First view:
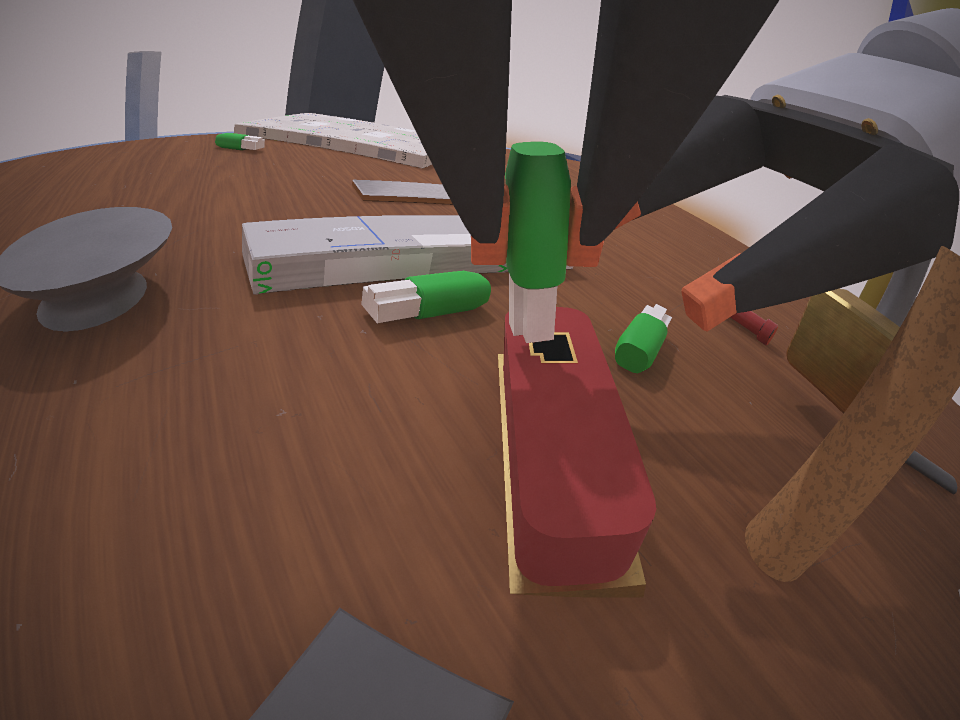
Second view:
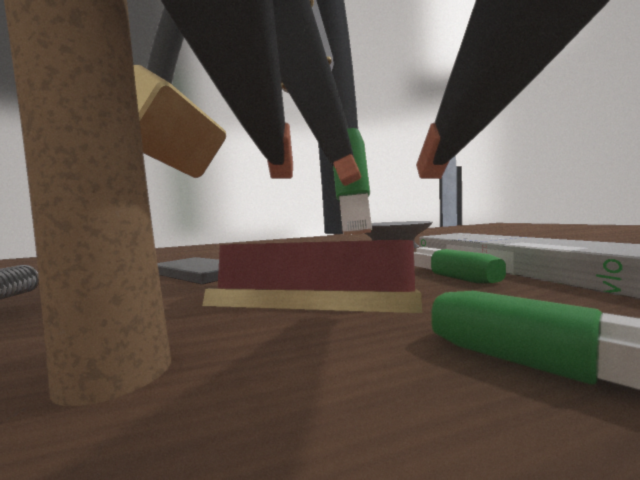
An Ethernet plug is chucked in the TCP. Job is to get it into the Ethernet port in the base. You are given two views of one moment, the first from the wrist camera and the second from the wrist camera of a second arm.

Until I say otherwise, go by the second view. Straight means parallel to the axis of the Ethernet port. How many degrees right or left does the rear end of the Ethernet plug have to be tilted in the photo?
5° right.
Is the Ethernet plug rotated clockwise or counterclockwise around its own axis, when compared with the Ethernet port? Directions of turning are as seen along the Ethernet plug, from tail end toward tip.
counterclockwise
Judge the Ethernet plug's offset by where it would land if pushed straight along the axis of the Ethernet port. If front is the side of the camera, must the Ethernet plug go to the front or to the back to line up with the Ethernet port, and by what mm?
To the front, 5.9 mm.
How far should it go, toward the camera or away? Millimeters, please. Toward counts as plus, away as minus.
+5.9 mm
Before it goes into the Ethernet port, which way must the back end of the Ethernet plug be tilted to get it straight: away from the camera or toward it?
The back end must be tilted 3° toward the camera.
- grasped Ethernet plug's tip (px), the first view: [533, 327]
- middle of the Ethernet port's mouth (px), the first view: [555, 347]
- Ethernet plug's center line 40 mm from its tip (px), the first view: [537, 165]
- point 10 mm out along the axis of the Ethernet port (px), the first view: [559, 312]
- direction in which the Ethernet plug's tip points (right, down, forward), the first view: [0.04, 0.76, 0.65]
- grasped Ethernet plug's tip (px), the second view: [357, 232]
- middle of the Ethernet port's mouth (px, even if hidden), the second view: [355, 244]
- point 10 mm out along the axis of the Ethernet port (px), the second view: [355, 218]
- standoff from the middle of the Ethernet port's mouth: 5.7 mm
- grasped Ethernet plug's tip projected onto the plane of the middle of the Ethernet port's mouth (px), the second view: [357, 245]
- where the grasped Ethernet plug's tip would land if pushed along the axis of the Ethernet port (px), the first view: [532, 347]
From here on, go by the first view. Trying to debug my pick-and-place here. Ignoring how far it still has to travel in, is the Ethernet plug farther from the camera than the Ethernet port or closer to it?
Closer
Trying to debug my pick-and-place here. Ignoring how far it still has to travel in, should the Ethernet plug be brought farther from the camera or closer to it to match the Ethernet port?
Farther
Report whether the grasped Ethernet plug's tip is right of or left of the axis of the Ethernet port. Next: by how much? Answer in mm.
left, 5.8 mm
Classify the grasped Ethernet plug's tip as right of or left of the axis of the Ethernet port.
left
